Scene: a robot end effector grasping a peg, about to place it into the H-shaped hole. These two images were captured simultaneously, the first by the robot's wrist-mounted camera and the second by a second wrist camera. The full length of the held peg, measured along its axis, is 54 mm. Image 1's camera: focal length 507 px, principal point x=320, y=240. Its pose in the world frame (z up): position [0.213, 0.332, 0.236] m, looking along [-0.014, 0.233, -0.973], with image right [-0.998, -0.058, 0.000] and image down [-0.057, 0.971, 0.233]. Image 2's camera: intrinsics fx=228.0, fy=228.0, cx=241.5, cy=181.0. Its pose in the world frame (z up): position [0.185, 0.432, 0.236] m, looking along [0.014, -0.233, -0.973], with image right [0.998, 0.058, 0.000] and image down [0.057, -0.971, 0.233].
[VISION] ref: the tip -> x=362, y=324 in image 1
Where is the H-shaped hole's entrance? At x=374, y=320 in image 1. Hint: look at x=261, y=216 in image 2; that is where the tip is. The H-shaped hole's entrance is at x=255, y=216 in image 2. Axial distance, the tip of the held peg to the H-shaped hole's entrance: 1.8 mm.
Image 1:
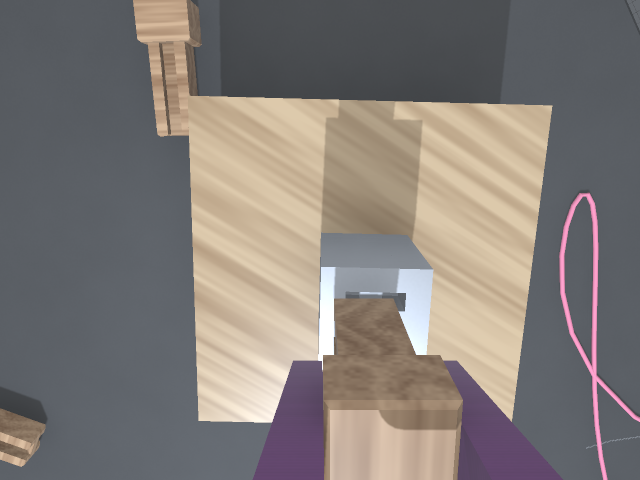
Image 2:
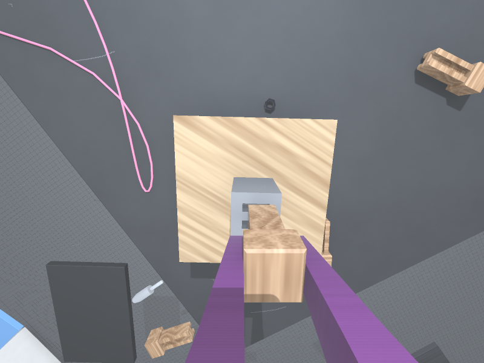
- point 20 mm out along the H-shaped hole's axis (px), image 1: x=383, y=355
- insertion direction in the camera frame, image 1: [0.00, -0.23, 0.97]
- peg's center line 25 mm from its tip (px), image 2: x=265, y=237
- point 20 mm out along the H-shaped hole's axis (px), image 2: x=257, y=232
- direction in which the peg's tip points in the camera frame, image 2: [0.00, -0.23, 0.97]
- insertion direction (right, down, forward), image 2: [0.00, -0.23, 0.97]
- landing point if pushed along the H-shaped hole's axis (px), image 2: x=261, y=215
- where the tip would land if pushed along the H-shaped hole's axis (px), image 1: x=362, y=322
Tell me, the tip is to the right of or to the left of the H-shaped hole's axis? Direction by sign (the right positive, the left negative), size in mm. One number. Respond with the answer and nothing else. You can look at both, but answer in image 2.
3.2
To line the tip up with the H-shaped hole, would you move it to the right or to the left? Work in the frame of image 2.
left
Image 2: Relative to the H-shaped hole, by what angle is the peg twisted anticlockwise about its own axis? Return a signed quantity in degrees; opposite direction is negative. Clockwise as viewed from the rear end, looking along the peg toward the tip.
1
